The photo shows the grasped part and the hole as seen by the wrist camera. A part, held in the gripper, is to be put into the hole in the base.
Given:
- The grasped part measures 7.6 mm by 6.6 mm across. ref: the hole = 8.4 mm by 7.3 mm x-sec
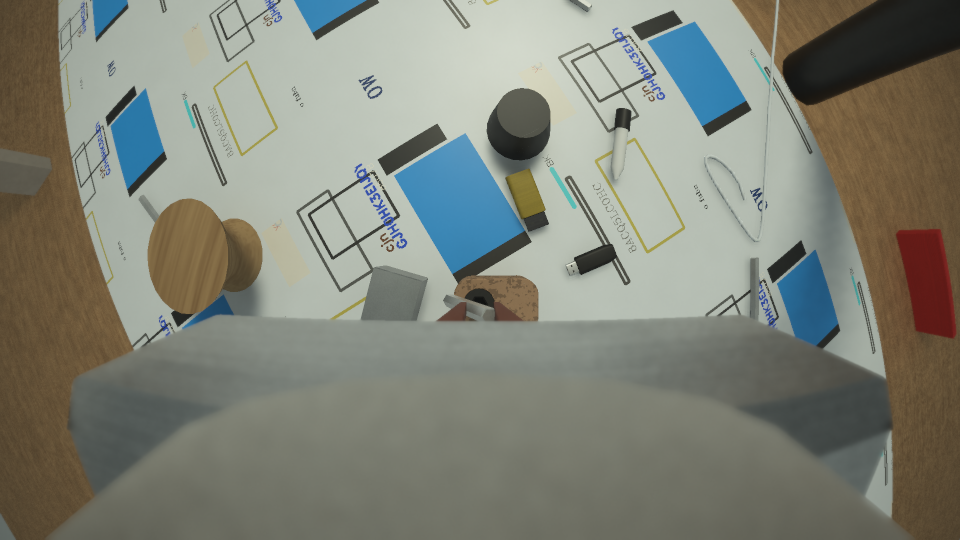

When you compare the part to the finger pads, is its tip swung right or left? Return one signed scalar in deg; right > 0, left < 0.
-20

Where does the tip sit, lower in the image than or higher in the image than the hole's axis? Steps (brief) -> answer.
Tip at [449, 300], hole at [479, 304]
Gap along the axis ≈ 3.0 mm
Pushed straight in, it lands at [449, 299]
Its miss has a component of 4.9 px toward the top of the picture
Scale that way ≈ 1.77 px/mm
Offset = 4.9 / 1.77 = 2.8 mm
=> Higher

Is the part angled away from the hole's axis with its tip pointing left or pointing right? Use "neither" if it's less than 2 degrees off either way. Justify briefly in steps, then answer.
Tip at [449, 300]
50 mm back along its center line: [479, 312]
If it were straight, that would be at [440, 313]
The difference has a component of 38.7 px right
At about 2.28 px/mm, that's 38.7 / 2.28 = 17.0 mm
Its tail end leans asin(17.0 / 50) = 20° that way, so its tip points left
=> Left
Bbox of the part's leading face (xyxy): [443, 295, 454, 305]
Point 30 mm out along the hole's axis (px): [478, 312]
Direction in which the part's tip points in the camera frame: [-0.34, -0.04, 0.94]
